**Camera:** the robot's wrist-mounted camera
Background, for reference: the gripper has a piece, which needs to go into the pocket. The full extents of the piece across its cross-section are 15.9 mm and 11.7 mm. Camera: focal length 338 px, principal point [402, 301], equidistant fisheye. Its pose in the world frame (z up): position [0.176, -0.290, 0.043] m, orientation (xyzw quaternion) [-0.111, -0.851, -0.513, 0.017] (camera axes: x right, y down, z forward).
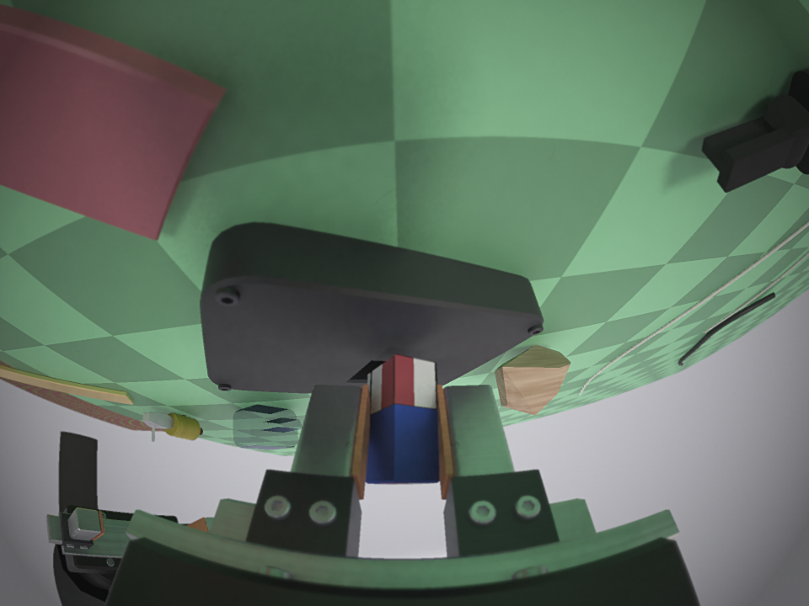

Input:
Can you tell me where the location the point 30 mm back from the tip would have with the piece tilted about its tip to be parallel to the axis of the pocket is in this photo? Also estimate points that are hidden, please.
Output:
[418, 482]
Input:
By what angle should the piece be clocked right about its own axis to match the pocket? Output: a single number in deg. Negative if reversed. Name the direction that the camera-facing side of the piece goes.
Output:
-1
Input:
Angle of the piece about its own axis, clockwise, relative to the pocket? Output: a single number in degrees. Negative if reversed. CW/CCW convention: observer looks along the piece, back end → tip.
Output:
1
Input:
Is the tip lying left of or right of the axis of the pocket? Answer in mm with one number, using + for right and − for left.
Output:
5
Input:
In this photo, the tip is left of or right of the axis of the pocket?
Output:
Right
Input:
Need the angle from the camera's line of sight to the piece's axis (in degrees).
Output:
69°
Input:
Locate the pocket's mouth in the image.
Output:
[383, 373]
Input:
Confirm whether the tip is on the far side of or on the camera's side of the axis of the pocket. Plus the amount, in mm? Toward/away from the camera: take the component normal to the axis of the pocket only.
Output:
Camera's side, 17 mm
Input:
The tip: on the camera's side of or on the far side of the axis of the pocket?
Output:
Camera's side
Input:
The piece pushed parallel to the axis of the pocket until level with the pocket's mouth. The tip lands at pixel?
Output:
[398, 353]
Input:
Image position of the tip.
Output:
[400, 367]
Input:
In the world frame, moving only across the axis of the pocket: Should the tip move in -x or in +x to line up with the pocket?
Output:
+x
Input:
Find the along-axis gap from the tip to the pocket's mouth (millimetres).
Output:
4 mm
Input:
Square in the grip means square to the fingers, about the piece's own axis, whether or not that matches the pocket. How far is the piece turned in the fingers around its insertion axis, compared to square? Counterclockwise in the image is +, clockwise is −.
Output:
-29°
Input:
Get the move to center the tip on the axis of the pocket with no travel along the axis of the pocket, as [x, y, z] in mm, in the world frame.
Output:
[7.8, 15.5, 0.0]
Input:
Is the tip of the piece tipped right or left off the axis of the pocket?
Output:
Right
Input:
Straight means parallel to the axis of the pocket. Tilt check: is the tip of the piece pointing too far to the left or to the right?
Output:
right
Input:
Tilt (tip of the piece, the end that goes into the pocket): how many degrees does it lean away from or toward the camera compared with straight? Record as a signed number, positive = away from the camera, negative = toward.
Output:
4°
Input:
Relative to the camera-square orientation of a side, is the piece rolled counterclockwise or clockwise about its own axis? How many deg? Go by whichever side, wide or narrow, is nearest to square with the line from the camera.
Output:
Clockwise, 29°
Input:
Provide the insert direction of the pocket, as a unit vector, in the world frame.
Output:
[0.00, 0.00, -1.00]
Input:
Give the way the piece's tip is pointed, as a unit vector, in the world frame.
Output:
[-0.13, 0.09, -0.99]
